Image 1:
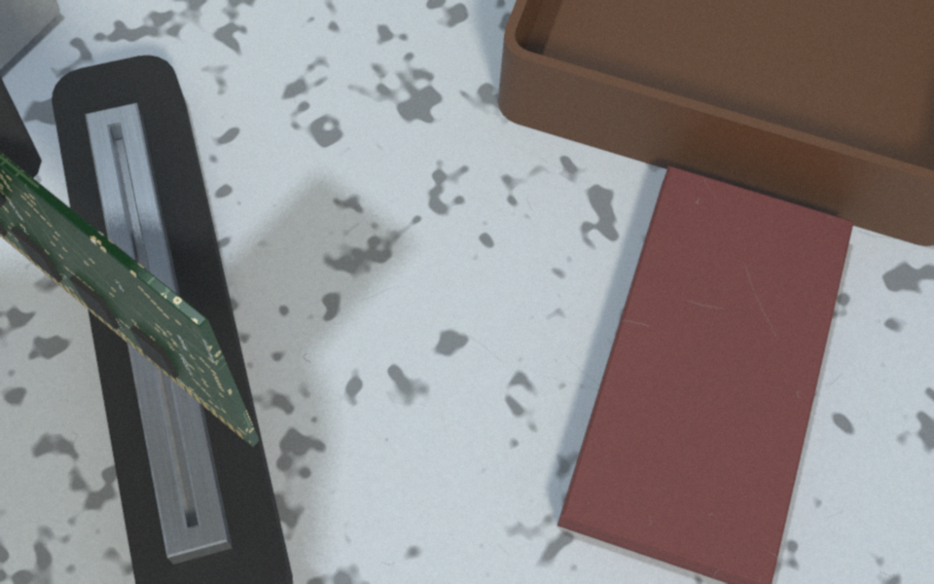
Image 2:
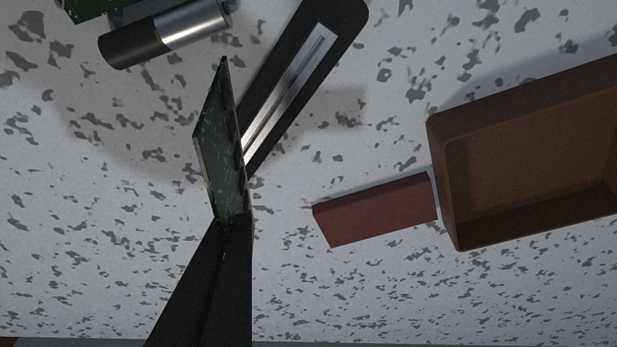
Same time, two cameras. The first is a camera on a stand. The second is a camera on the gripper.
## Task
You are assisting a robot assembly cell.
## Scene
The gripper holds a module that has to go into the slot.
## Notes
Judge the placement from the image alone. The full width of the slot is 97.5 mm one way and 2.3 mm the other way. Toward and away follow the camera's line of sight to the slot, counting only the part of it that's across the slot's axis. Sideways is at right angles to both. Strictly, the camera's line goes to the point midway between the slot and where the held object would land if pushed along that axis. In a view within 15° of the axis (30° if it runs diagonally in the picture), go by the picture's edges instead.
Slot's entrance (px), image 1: [150, 310]
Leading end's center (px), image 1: [61, 282]
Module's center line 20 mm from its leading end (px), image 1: [29, 233]
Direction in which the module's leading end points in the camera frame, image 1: [-0.04, 0.41, 0.91]
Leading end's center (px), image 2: [242, 156]
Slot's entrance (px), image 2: [271, 111]
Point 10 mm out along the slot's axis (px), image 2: [270, 121]
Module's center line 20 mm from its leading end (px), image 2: [237, 184]
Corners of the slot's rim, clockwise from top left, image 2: [318, 39], [322, 42], [235, 167], [231, 166]
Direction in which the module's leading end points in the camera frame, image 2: [-0.05, -0.64, 0.76]
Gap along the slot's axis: 38.8 mm
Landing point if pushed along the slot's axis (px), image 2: [249, 114]
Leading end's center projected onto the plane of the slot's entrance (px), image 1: [113, 356]
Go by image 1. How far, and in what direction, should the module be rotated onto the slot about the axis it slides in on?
35 degrees clockwise
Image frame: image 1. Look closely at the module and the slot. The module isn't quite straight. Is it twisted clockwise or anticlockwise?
anticlockwise
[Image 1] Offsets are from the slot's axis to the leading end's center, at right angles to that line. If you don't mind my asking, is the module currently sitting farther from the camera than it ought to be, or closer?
closer
